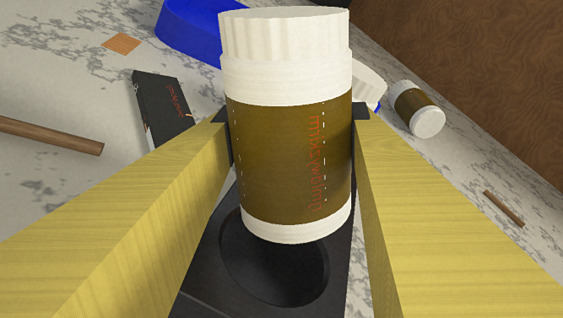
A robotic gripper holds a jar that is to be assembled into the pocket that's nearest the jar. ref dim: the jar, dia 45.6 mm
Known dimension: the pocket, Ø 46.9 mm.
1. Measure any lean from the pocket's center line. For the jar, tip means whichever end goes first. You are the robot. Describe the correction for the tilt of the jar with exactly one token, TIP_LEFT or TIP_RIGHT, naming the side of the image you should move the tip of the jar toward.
TIP_LEFT
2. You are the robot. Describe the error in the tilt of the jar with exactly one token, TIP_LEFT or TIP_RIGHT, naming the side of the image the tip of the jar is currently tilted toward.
TIP_RIGHT
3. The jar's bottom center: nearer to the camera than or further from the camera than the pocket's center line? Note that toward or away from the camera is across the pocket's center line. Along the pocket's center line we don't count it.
Further
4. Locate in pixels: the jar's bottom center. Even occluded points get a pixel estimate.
(297, 208)
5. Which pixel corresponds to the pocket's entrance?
(277, 248)
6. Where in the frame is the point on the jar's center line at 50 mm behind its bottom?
(289, 96)
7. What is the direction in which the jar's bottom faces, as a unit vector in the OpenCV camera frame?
[0.02, 0.93, 0.37]
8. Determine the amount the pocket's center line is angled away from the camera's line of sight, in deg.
45.7°
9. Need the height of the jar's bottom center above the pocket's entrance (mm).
16.7 mm
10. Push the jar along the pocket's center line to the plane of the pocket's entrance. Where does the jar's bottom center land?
(279, 234)
